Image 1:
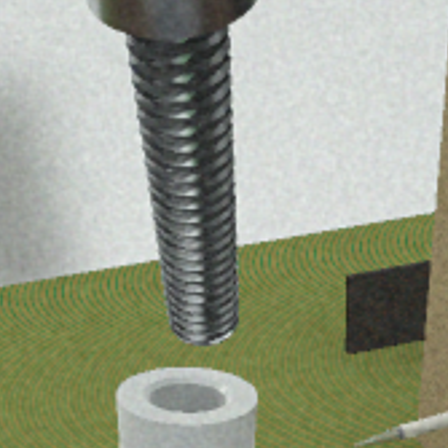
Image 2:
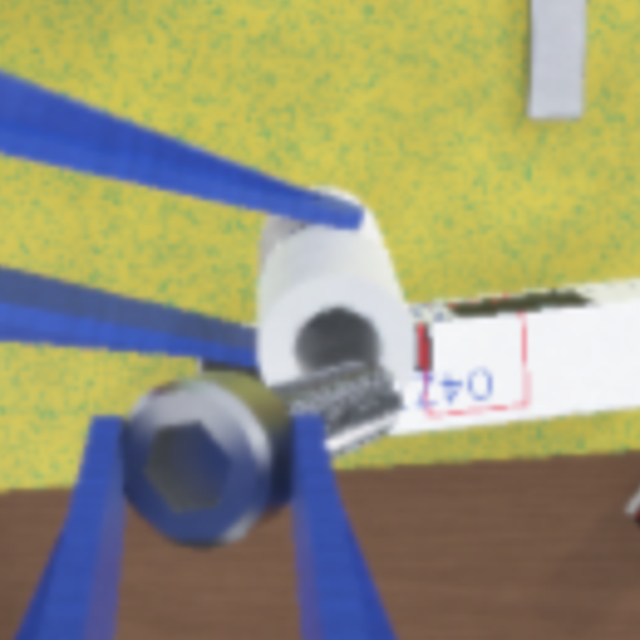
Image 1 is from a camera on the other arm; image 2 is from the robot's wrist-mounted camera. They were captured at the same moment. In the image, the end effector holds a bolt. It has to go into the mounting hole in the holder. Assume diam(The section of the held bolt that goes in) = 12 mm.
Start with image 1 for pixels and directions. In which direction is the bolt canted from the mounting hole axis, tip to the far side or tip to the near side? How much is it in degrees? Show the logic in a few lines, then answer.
If it were straight, the bolt would be seen about 72° from end-on
It's seen about 46° from end-on
Its rear end leans 72 - 46 = 26° to the near side, so its tip points to the far side
Answer: 26° to the far side
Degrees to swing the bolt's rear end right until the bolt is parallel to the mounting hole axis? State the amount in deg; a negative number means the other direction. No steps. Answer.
5
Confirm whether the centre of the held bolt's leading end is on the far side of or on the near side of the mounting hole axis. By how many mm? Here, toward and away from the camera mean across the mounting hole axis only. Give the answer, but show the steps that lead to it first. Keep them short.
Image 1: tip at [204, 321], mounting hole at [187, 393]
Image 2: tip at [365, 400], mounting hole at [337, 351]
Let g be the gap along the axis, d the offset away from image 1's camera, and s the offset to the right in image 1
s ≈ 2.8 mm
In image 1 it looks 11.6 mm out along the axis: 0.92 g + 0.39 d = 11.6
In image 2 it looks 2.7 mm across the axis (right is positive): 0.91 d - 0.43 s = 2.7
Solving: g = 10.8 mm, d = 4.3 mm
Answer: 4.3 mm to the far side
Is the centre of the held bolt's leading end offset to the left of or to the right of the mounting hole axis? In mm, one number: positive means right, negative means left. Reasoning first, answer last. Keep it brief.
Tip at [204, 321], mounting hole at [187, 393]
Gap along the axis ≈ 10.8 mm
Pushed straight in, it lands at [203, 384]
Its miss has a component of 16.0 px right
Scale that way ≈ 5.78 px/mm
Offset = 16.0 / 5.78 = 2.8 mm
Answer: 2.8
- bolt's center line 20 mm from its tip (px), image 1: [194, 211]
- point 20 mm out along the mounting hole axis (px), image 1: [187, 268]
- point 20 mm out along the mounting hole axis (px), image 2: [345, 398]
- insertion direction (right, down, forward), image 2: [-0.03, -0.41, 0.91]
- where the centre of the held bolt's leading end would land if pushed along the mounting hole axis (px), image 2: [360, 375]
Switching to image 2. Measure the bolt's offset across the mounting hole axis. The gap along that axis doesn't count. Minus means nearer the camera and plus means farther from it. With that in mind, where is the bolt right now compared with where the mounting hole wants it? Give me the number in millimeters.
+4.4 mm
